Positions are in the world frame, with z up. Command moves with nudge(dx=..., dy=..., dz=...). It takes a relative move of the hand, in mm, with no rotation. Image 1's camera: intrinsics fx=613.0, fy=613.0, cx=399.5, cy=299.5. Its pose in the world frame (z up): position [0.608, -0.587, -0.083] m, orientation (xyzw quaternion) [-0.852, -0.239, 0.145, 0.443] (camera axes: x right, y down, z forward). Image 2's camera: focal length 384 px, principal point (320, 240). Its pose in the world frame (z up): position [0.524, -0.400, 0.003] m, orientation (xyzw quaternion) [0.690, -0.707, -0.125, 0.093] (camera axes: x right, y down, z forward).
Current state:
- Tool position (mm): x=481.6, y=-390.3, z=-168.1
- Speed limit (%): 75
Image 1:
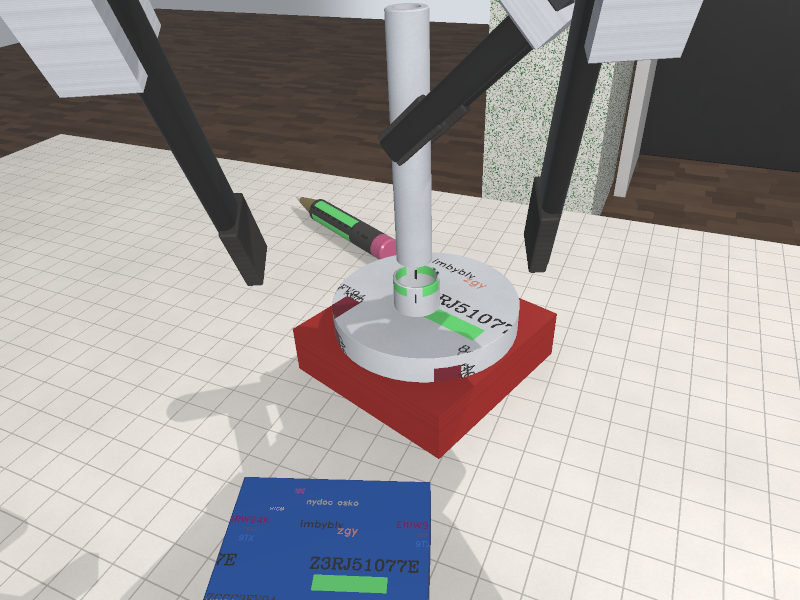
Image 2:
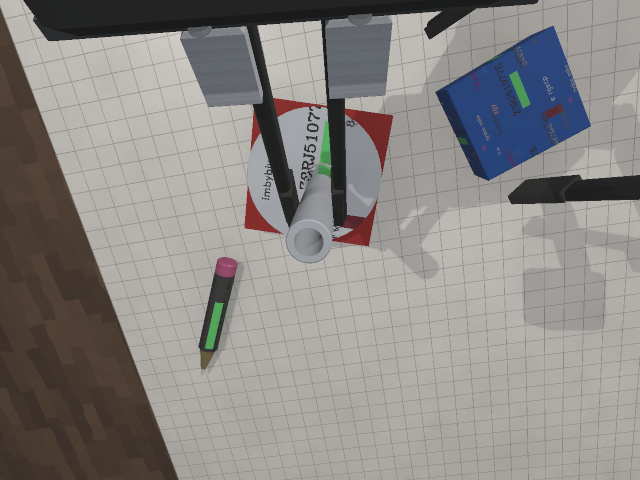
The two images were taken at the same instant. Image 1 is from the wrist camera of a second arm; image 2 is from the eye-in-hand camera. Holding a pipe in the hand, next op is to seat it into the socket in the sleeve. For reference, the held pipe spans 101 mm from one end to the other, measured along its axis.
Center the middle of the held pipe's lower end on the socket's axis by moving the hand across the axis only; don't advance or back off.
nudge(dx=0.8, dy=0.0, dz=0.0)
